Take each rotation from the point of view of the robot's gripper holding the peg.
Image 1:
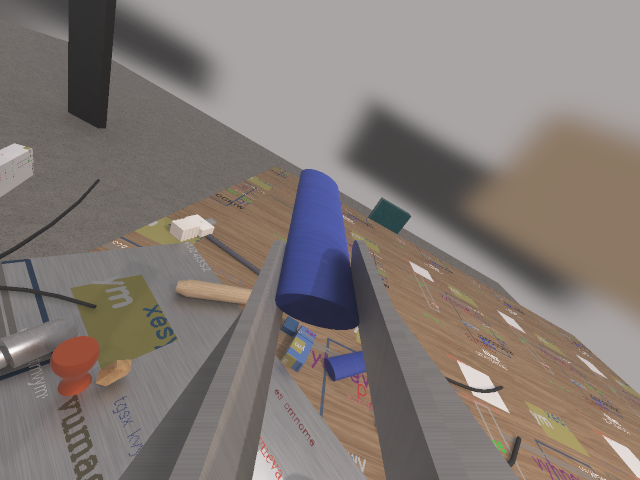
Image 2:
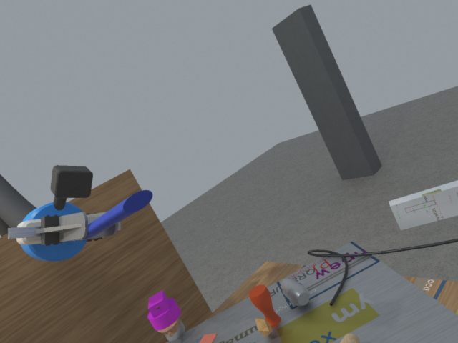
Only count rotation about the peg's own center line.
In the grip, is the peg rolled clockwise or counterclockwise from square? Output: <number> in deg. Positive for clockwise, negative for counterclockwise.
+28.5
